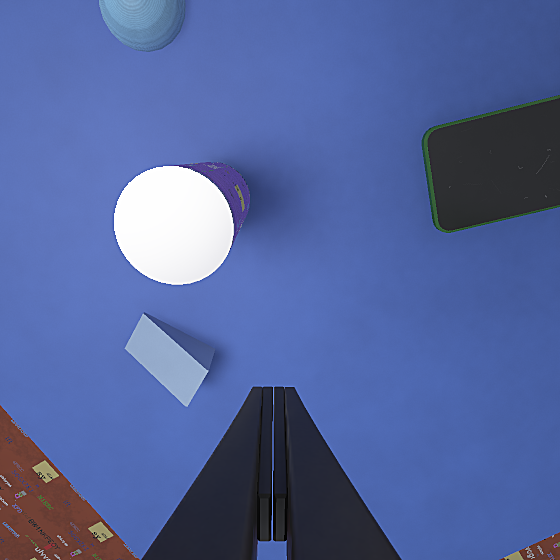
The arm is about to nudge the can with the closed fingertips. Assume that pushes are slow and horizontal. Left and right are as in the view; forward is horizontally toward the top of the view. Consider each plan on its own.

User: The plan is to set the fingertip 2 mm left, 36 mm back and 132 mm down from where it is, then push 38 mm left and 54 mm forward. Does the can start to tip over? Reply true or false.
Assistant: true

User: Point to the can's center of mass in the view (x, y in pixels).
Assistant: (199, 209)

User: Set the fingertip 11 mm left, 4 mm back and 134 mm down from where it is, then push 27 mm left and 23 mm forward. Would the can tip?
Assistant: Yes
